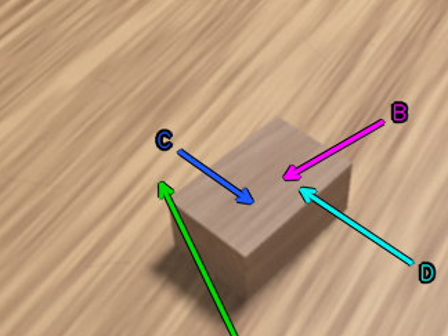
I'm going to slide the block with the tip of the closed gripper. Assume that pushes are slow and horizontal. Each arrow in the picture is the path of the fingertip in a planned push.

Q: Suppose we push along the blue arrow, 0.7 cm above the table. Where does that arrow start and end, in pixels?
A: From (180, 151) to (250, 201)

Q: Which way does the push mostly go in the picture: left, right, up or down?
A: right

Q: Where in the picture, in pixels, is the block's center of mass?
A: (262, 204)

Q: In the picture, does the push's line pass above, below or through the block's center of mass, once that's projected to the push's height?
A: Through it

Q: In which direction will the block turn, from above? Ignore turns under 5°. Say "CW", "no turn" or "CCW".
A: no turn
